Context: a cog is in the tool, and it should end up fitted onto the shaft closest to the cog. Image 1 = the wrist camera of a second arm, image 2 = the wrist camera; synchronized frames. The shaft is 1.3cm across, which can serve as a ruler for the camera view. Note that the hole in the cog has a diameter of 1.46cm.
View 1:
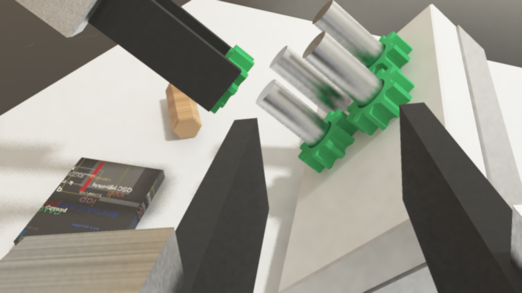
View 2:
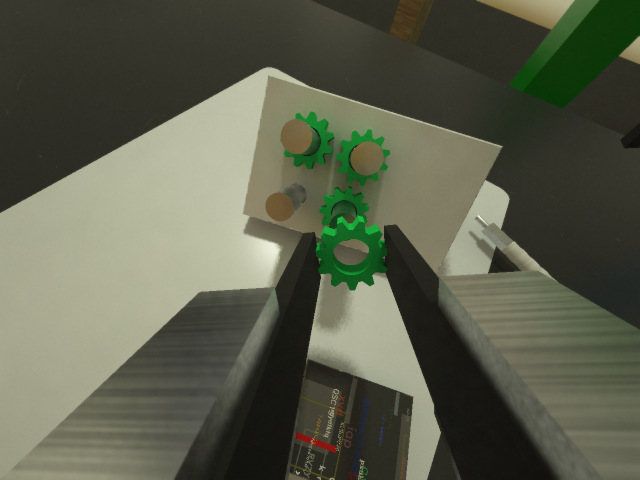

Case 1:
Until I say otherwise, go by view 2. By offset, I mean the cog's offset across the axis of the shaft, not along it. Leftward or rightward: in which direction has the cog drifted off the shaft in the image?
Rightward
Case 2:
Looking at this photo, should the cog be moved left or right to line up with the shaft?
It should be moved left.
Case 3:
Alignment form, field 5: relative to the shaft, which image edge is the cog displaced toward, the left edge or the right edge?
Right edge
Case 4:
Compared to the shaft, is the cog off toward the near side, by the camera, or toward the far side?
Toward the far side, 5.9 mm.
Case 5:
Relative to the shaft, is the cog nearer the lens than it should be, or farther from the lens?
Farther
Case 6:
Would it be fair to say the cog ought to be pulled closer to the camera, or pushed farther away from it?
pulled
